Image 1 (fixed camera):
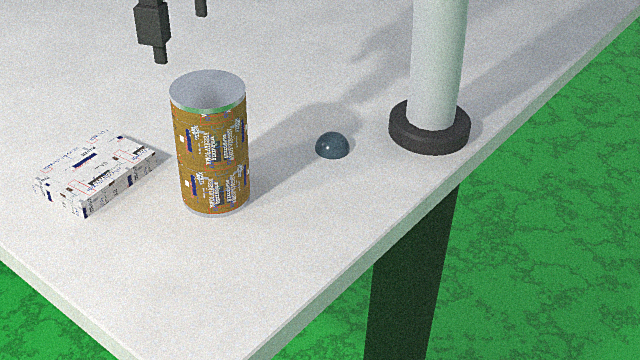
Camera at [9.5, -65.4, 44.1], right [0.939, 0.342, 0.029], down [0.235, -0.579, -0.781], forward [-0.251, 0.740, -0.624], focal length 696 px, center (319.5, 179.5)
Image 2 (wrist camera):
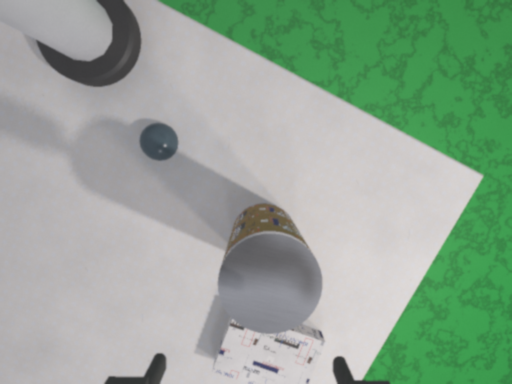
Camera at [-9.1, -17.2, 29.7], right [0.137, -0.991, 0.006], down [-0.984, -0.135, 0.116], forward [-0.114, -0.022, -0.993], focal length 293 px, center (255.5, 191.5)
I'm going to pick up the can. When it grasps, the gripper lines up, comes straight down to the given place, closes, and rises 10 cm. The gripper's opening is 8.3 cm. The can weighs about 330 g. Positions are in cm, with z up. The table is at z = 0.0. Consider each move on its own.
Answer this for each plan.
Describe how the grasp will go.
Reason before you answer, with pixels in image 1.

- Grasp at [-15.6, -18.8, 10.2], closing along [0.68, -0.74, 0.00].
Open fingertips: [210, 85] and [237, 133]
Their height above the table: 10.2 cm
Way in: clear.
The fingers overlap it by 2.0 cm from their tips.
Width at the pads: 6.3 cm
Once gripped, the pads press on it about 10° from head-on.
Weight: about 330 g
Center of mass: [212, 145], 1.1 cm horizontally from the middle of where it's gripped
The pads can hold that.
Answer: It's held firmly, and lifts cleanly.

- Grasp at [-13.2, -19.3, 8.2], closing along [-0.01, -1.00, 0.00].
Open fingertips: [225, 161] and [265, 111]
Their height above the table: 8.2 cm
Way in: clear.
The fingers overlap it by 4.0 cm from their tips.
They meet a corner or a slope.
That's too steep for friction to hold.
Answer: It slips out as the fingers close.

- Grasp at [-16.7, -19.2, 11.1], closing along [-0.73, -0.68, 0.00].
Open fingertips: [162, 107] and [253, 90]
Their height above the table: 11.1 cm
Way in: clear.
The fingers overlap it by 1.1 cm from their tips.
Width at the pads: 6.5 cm
Once gripped, the pads press on it head-on.
Weight: about 330 g
Center of mass: [212, 145], 0.0 cm horizontally from the middle of where it's gripped
The pads can hold that.
Answer: It's held firmly, and lifts cleanly.

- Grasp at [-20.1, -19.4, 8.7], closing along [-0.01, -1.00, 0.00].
Open fingertips: [153, 139] and [199, 93]
Their height above the table: 8.7 cm
Way in: clear.
The fingers overlap it by 3.5 cm from their tips.
They meet a corner or a slope.
That's too steep for friction to hold.
Answer: It slips out as the fingers close.

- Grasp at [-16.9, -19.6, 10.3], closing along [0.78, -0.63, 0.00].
Open fingertips: [187, 86] and [225, 131]
Their height above the table: 10.3 cm
Way in: clear.
The fingers overlap it by 1.9 cm from their tips.
Width at the pads: 6.5 cm
Once gripped, the pads press on it head-on.
Weight: about 330 g
Center of mass: [212, 145], 0.4 cm horizontally from the middle of where it's gripped
The pads can hold that.
Answer: It's held firmly, and lifts cleanly.

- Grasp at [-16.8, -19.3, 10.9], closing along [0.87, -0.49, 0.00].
Open fingertips: [183, 81] and [235, 121]
Their height above the table: 10.9 cm
Way in: clear.
The fingers overlap it by 1.3 cm from their tips.
Width at the pads: 6.5 cm
Once gripped, the pads press on it head-on.
Weight: about 330 g
Center of mass: [212, 145], 0.1 cm horizontally from the middle of where it's gripped
The pads can hold that.
Answer: It's held firmly, and lifts cleanly.
